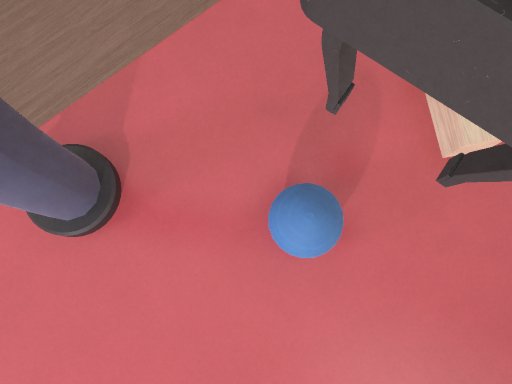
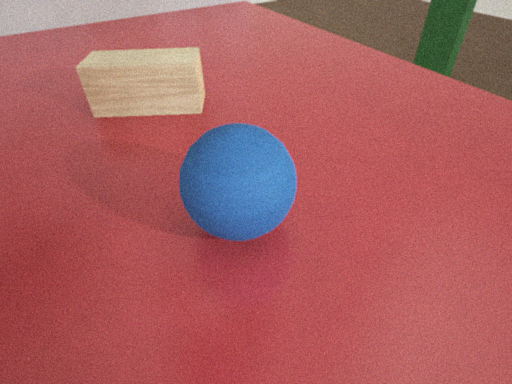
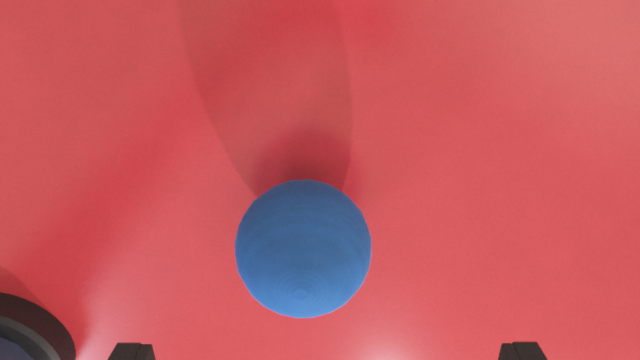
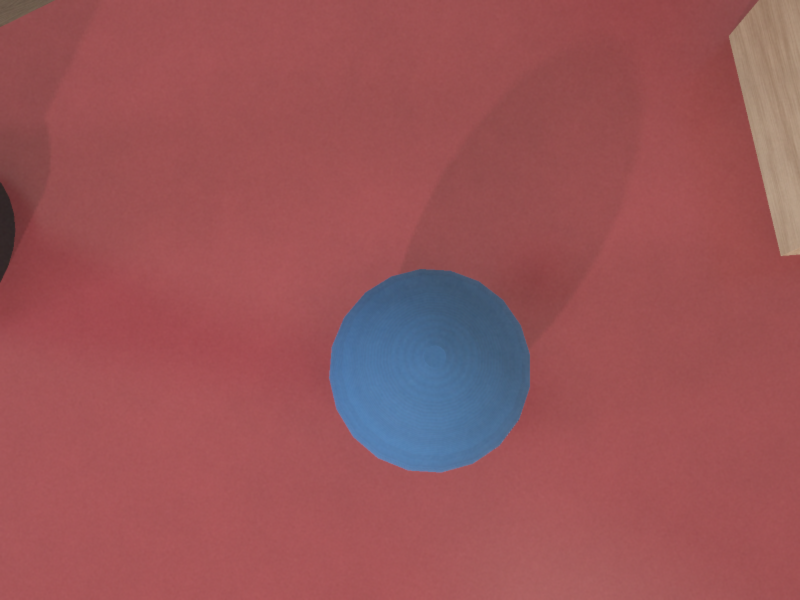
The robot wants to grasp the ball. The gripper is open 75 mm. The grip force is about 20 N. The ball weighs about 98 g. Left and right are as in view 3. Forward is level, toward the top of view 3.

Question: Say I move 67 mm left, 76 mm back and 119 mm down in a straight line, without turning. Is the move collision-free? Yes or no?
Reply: No
